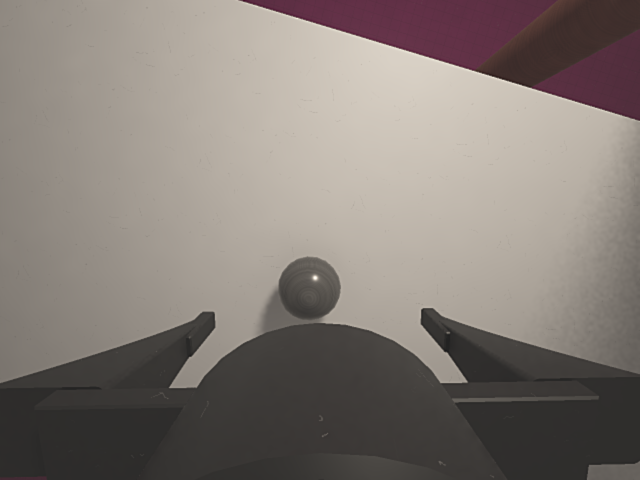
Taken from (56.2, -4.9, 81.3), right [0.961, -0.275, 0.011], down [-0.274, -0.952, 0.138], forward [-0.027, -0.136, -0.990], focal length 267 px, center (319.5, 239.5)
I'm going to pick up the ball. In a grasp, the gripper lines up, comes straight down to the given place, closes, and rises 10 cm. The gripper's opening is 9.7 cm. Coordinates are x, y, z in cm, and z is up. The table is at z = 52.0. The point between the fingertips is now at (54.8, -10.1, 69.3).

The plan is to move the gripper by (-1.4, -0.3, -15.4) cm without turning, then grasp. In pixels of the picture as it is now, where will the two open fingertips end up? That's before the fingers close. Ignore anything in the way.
(259, 261) and (352, 260)

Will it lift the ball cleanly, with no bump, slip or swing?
No

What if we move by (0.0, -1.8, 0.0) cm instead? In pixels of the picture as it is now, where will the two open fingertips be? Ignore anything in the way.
(227, 353) and (428, 350)

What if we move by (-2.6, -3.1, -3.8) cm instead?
(215, 349) and (369, 346)
